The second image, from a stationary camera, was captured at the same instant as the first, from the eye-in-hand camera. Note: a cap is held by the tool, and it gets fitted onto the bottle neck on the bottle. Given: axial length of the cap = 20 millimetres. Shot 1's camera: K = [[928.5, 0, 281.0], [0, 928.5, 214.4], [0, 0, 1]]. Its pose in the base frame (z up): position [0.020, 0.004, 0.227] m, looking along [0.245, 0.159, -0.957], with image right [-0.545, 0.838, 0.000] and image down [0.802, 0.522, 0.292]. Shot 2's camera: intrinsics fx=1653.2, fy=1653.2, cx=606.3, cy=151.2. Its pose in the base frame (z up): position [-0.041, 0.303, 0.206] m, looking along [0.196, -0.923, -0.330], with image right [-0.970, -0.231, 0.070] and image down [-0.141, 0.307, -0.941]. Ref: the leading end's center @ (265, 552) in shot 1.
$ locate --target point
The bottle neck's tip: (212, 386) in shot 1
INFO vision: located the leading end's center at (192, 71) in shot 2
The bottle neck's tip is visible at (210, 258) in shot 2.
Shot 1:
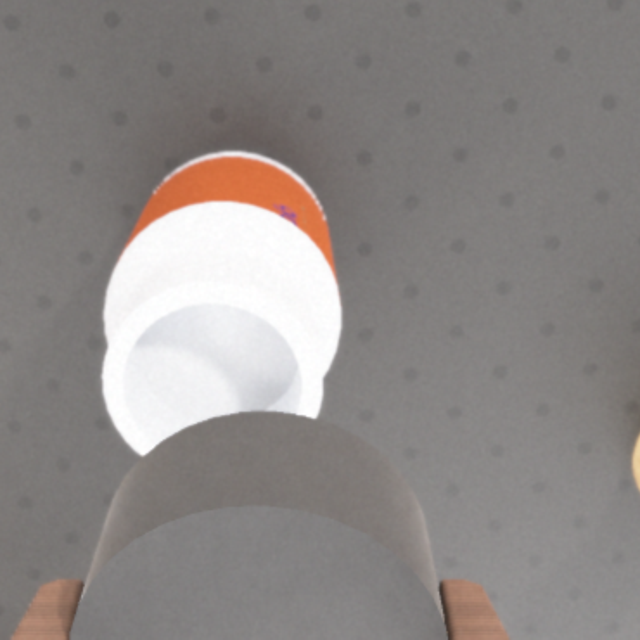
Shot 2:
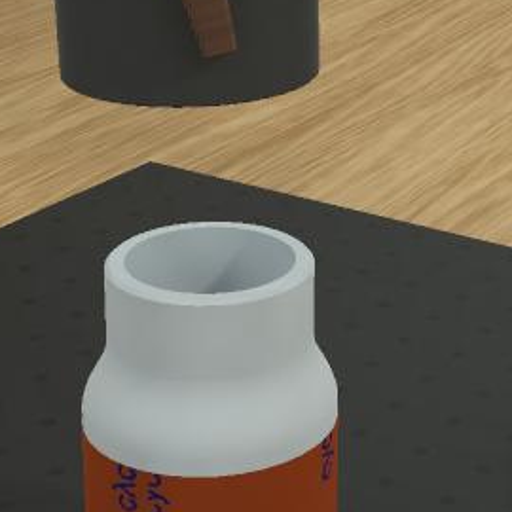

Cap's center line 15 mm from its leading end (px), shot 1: (261, 633)
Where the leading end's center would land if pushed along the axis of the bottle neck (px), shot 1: (269, 407)
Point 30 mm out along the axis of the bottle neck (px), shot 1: (197, 482)
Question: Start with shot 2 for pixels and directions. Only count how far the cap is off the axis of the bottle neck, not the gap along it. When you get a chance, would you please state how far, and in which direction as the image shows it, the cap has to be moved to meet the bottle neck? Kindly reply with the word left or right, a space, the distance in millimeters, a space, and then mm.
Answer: right 2.9 mm
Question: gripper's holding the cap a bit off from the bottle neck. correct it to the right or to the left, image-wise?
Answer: to the right
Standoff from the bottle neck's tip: 0.0406 m
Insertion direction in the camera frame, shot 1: [0.00, -0.29, 0.96]
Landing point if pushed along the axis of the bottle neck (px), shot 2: (195, 281)
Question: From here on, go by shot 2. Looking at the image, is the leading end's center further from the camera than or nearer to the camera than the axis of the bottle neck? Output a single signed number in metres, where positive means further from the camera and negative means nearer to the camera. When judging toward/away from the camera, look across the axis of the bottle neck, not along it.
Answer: -0.0105
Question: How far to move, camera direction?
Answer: 10.5 mm away from the camera.
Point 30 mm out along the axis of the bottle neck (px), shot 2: (209, 109)
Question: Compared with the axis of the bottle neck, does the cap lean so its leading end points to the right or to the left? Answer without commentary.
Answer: Right
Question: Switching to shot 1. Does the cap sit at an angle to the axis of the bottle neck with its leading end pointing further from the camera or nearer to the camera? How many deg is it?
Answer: Nearer, 2 degrees
